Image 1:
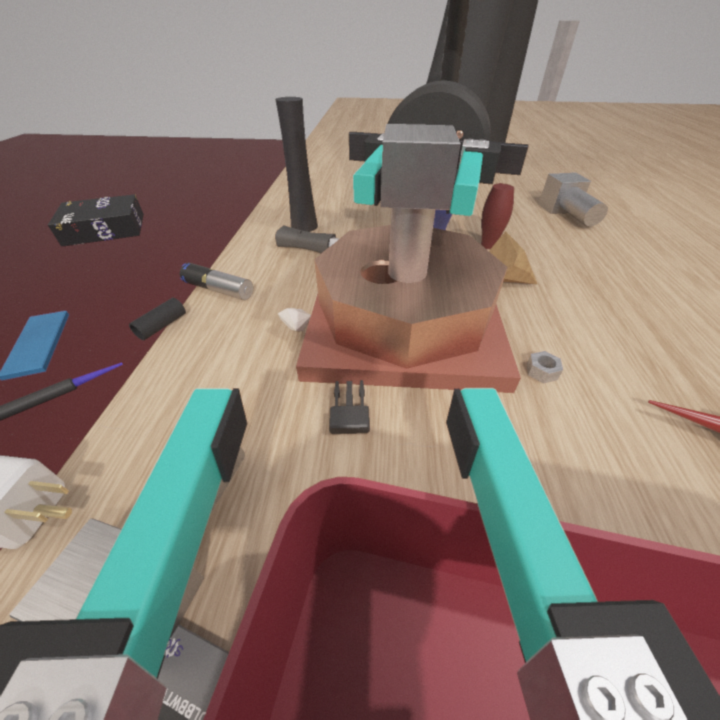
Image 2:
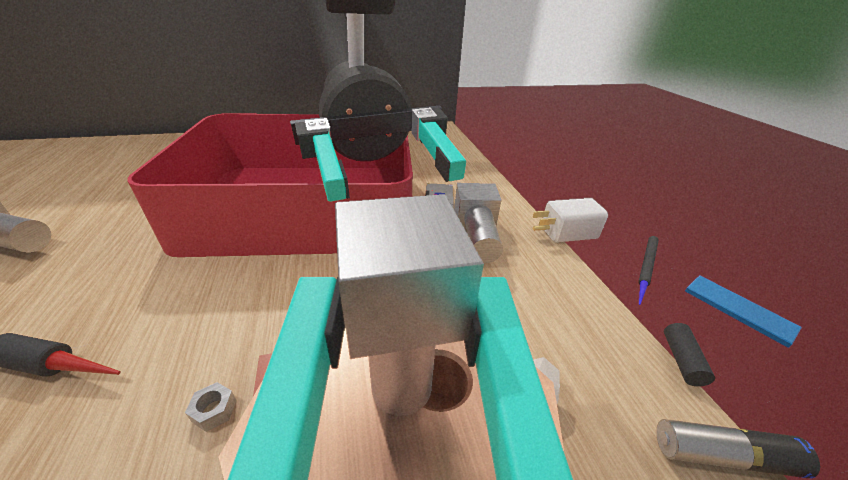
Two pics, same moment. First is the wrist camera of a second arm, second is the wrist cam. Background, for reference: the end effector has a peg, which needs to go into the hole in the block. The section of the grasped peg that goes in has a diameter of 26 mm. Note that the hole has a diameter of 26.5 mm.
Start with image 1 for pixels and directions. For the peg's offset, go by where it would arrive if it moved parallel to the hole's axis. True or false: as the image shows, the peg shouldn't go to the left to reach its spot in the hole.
False
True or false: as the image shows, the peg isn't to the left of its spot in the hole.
True
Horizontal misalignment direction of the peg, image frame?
right
